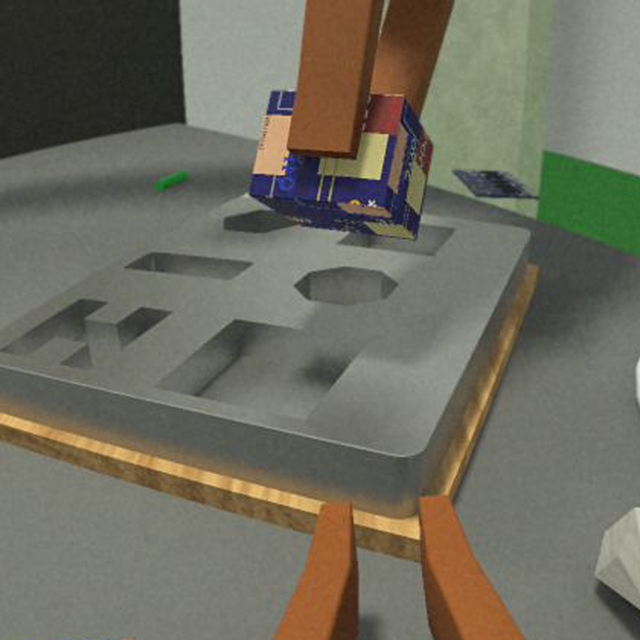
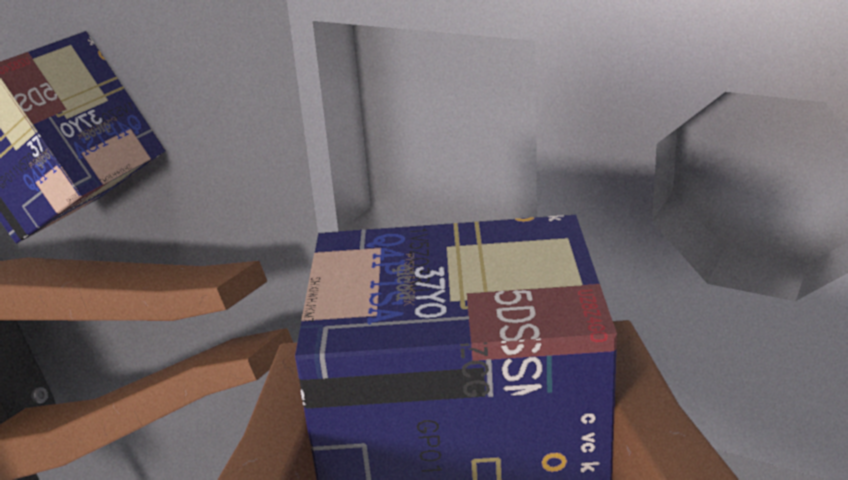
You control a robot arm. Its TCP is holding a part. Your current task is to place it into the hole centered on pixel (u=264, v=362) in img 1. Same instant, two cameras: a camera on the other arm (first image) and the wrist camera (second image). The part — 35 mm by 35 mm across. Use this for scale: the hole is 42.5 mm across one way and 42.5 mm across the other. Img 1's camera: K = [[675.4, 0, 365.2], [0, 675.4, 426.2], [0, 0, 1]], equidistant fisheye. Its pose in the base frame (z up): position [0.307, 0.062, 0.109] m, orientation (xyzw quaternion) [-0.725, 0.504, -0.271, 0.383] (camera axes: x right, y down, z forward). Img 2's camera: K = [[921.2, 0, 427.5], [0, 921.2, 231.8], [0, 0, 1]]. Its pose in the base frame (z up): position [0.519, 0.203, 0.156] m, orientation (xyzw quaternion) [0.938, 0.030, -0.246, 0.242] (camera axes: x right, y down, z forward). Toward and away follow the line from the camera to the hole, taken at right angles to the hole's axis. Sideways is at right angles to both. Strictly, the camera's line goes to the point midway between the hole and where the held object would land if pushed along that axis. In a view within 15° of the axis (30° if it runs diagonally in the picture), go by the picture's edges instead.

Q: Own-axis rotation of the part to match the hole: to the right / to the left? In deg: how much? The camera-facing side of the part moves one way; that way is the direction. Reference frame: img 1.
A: left, 1°
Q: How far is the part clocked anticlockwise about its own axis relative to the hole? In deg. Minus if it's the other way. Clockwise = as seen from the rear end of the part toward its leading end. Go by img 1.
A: 1
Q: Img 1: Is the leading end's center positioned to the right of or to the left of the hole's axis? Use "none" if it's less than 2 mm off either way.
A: right
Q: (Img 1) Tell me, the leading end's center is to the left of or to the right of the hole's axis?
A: right
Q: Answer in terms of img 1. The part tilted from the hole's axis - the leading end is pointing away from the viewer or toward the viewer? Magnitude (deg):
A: toward, 27°
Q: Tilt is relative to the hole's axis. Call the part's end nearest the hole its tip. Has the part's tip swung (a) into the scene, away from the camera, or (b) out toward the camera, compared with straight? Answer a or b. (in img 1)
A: b
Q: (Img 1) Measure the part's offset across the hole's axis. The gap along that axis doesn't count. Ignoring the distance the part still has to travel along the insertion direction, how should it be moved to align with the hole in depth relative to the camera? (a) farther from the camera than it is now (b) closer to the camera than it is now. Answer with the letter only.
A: b
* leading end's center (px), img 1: [337, 218]
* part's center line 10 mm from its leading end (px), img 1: [344, 182]
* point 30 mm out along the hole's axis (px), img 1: [257, 253]
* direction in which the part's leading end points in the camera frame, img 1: [-0.18, 0.98, 0.11]
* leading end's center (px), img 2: [454, 329]
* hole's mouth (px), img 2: [425, 147]
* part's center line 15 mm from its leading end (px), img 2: [458, 394]
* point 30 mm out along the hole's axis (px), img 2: [330, 220]
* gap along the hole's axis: 33.6 mm
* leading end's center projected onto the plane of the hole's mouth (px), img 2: [543, 227]
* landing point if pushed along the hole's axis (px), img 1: [338, 333]
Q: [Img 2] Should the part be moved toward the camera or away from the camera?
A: away from the camera
